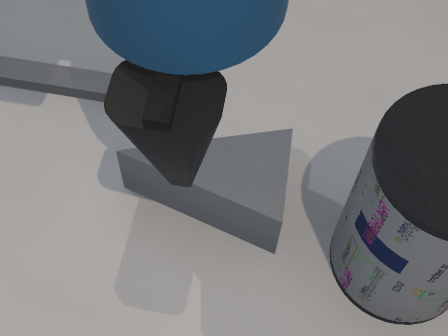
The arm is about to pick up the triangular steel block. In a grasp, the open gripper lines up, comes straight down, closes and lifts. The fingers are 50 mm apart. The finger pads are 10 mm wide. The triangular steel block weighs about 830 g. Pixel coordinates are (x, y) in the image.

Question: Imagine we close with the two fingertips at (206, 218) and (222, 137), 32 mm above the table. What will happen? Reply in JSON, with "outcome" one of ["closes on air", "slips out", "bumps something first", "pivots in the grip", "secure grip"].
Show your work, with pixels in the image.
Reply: Way in: clear.
The fingers overlap it by 9 mm from their tips.
Width at the pads: 35 mm
Once gripped, the pads press on it about 15° from head-on.
Weight: about 830 g
Center of mass: (228, 184), 7 mm horizontally from the middle of where it's gripped
The pads can hold that.
Answer: {"outcome": "secure grip"}
